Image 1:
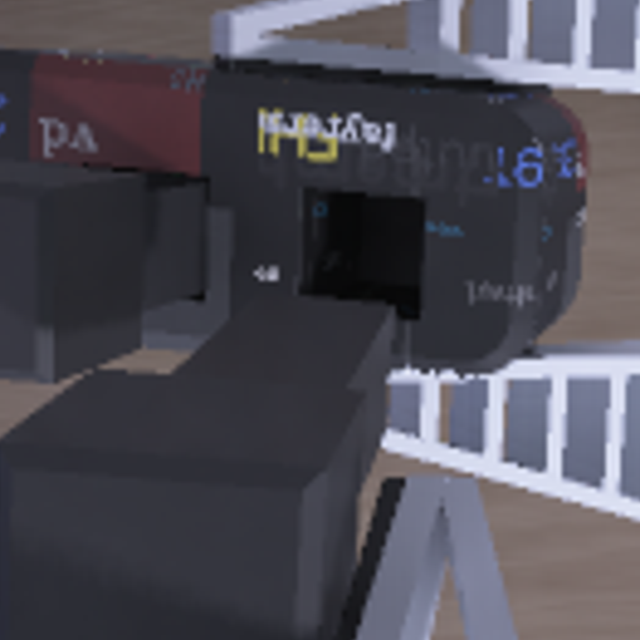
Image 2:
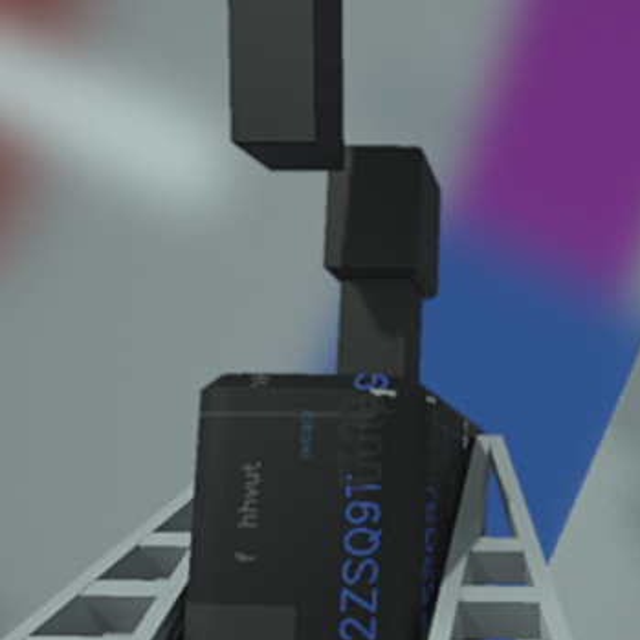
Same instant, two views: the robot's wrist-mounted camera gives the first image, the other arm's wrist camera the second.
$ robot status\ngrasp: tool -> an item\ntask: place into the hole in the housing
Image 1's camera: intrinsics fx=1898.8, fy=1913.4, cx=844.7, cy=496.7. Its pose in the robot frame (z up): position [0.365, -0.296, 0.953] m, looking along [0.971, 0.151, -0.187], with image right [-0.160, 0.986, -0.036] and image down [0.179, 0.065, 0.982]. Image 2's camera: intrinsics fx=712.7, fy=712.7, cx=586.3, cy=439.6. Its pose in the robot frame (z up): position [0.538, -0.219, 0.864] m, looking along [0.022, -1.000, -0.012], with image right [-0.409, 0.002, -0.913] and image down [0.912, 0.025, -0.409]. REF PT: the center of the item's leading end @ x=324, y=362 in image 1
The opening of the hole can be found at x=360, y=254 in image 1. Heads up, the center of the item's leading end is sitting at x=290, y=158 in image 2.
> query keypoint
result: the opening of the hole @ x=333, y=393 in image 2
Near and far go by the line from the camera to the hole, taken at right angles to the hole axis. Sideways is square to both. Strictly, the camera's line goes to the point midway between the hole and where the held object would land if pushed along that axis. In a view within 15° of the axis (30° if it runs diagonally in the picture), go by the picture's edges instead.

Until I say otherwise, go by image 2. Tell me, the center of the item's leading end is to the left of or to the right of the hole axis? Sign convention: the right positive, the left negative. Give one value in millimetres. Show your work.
Tip at x=290, y=158, hole at x=333, y=393
Gap along the axis ≈ 30.9 mm
Pushed straight in, it lands at x=277, y=387
Its miss has a component of 55.7 px to the left
Scale that way ≈ 8.11 px/mm
Offset = 55.7 / 8.11 = 6.9 mm
Final answer: -6.9

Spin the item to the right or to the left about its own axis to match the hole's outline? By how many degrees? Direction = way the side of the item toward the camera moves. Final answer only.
right, 1°

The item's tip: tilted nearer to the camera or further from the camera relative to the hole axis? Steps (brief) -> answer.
Tip at x=290, y=158
20 mm back along its center line: x=288, y=5
If it were straight, that would be at x=298, y=17
The difference has a component of 11.2 px nearer to the camera
At about 4.74 px/mm, that's 11.2 / 4.74 = 2.4 mm
Its tail end leans asin(2.4 / 20) = 7° that way, so its tip points further from the camera
Final answer: further

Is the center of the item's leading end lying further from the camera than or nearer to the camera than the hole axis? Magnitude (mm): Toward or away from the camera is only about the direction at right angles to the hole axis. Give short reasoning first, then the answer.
Image 2: tip at x=290, y=158, hole at x=333, y=393
Image 1: tip at x=324, y=362, hole at x=360, y=254
Let g be the gap along the axis, d the offset away from image 2's camera, and s the offset to the right in image 2
s ≈ -6.9 mm
In image 2 it looks 30.9 mm out along the axis: 0.99 g - 0.14 d = 30.9
In image 1 it looks 6.2 mm out along the axis: 0.24 g + 0.97 d - 0.08 s = 6.2
Solving: g = 31.0 mm, d = -1.8 mm
Final answer: nearer, 1.8 mm

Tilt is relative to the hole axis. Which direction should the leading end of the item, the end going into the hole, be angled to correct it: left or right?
left

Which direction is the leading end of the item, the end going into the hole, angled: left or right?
right
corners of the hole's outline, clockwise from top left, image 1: x=302, y=187, x=424, y=199, x=418, y=320, x=297, y=309
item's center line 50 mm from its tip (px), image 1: x=223, y=510
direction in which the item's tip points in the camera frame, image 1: [-0.15, -0.24, 0.96]
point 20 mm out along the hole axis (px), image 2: x=340, y=250
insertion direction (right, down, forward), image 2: [-0.02, 1.00, -0.09]
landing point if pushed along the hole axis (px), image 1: x=402, y=316

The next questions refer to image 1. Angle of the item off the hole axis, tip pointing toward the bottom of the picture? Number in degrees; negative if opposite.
-2
